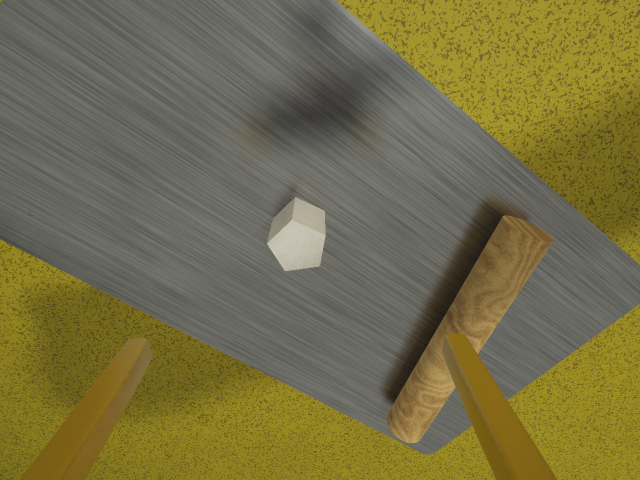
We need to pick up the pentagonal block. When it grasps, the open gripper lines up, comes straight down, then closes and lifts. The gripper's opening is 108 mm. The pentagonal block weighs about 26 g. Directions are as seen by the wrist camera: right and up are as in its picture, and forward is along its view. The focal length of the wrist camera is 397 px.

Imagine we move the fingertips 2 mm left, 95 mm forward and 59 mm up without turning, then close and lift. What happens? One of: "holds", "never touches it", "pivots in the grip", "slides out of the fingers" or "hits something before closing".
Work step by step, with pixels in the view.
Open fingertips: [213, 209] and [391, 206]
Their height above the table: 19 mm
Way in: clear.
The fingers overlap it by 16 mm from their tips.
They meet a corner or a slope.
That's too steep for friction to hold.
Answer: slides out of the fingers

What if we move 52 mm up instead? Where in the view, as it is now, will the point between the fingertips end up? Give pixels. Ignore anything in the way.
[296, 204]

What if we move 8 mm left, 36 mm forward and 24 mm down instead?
[283, 377]

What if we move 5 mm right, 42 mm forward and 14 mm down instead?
[313, 352]

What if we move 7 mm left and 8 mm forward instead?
[280, 340]
